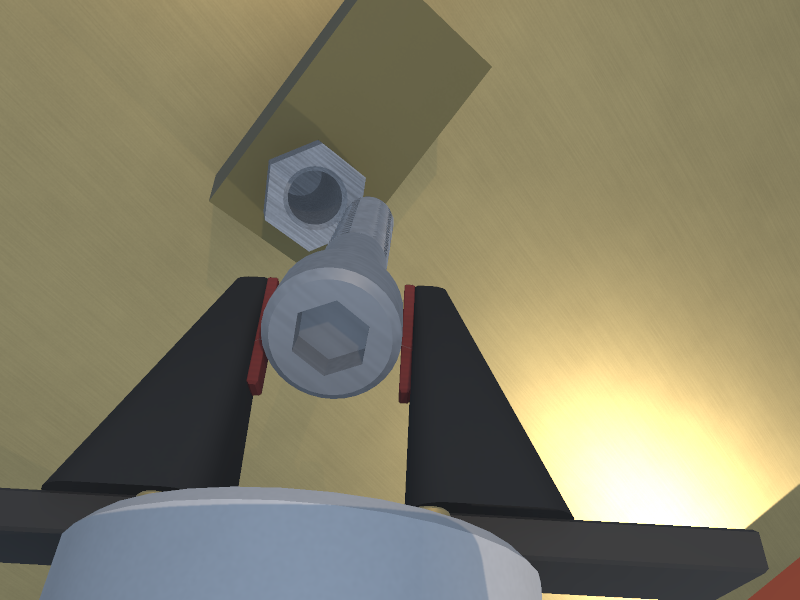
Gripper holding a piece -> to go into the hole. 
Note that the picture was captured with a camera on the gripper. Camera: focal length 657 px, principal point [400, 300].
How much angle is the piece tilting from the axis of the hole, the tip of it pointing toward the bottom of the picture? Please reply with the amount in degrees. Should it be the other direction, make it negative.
-1

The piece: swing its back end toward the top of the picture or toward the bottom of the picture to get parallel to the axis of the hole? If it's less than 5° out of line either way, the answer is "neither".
neither

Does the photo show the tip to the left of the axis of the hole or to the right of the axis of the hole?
right

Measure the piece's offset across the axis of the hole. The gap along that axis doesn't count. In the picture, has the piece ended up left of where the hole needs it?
No

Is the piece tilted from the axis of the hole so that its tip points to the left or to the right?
right

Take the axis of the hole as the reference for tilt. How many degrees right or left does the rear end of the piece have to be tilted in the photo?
14° right.

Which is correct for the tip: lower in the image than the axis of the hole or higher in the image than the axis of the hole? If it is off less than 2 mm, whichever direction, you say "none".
lower

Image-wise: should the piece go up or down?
Up

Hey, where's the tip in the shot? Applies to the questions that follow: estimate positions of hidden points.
[368, 220]

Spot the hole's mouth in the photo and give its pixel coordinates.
[315, 198]

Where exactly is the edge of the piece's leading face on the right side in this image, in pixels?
[391, 220]

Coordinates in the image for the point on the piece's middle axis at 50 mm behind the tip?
[354, 264]

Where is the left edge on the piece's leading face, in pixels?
[345, 220]

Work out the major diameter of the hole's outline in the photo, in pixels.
55 px

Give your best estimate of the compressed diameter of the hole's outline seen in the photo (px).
54 px

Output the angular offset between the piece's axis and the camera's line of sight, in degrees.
13°

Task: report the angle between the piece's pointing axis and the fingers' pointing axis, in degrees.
35°

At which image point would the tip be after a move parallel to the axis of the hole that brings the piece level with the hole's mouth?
[366, 218]

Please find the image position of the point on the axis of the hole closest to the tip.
[317, 200]
